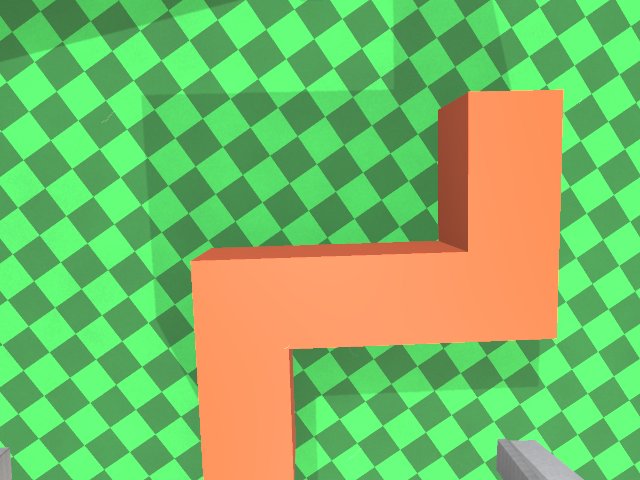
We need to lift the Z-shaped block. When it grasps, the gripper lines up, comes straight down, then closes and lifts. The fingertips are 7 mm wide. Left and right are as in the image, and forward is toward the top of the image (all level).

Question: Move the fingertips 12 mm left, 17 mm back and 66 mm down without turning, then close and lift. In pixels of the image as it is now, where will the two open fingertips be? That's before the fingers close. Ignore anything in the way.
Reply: (95, 402) and (389, 398)

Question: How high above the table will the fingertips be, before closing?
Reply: 4 mm

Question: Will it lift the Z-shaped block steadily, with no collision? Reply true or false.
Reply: true

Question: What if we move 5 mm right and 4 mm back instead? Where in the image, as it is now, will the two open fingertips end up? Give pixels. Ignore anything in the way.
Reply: (38, 477) and (519, 468)

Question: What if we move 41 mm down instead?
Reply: (96, 383) and (441, 379)

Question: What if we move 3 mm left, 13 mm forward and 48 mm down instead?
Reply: (94, 334) and (428, 331)

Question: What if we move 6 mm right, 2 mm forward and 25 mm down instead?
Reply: (91, 399) and (479, 393)

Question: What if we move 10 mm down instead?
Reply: (39, 436) and (478, 429)
